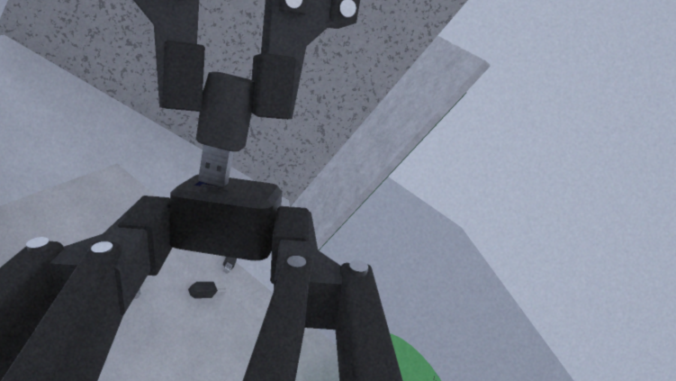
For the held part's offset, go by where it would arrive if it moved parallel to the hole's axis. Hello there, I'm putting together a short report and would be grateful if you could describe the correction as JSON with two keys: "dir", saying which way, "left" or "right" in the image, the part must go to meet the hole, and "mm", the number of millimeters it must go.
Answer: {"dir": "left", "mm": 1}
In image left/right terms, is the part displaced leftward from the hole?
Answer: No
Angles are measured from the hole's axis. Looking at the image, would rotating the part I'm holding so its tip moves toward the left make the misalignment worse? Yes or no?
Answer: Yes
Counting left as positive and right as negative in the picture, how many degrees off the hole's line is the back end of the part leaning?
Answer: -6°
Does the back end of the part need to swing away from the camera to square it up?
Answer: Yes
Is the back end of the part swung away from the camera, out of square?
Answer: No
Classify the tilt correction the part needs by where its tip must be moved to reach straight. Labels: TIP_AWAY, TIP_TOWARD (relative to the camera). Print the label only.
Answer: TIP_TOWARD
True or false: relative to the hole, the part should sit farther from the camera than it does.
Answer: True
